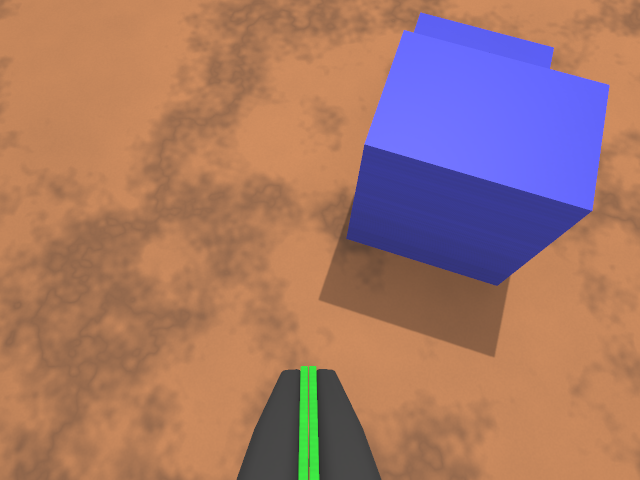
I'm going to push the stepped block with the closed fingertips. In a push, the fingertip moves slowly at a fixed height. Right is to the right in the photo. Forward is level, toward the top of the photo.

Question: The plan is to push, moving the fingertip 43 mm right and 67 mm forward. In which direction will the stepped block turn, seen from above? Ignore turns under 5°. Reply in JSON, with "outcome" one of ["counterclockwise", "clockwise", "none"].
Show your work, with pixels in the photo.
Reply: The push goes from (308, 384) to (462, 143).
In the photo, it goes mostly up.
The center of mass is at (459, 153). Projected to the push's height, it's at (486, 103).
The push's line passes through the center of mass.
Pushing up, through the center of mass, slides it with almost no turn.
Answer: {"outcome": "none"}
